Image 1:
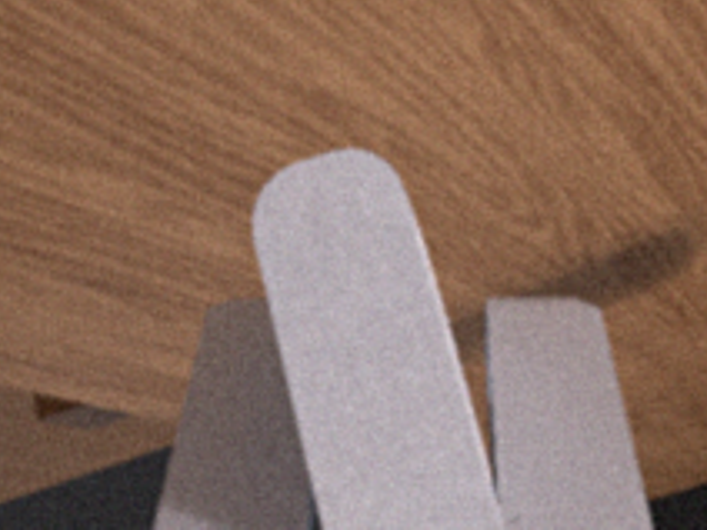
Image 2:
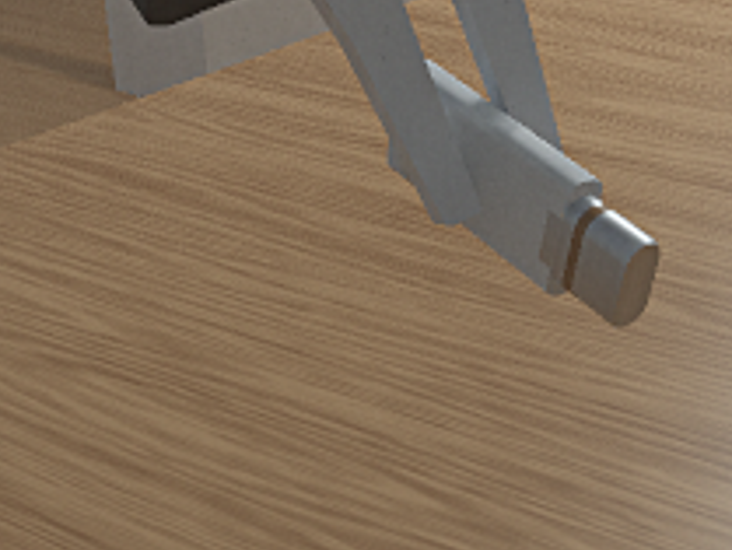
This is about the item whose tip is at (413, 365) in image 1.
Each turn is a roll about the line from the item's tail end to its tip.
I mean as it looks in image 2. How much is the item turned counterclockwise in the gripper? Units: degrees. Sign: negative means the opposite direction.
-17

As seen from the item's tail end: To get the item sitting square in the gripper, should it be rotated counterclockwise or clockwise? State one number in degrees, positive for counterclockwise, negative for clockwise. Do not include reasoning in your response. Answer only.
-17

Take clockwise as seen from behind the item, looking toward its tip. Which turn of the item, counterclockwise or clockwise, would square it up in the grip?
Clockwise
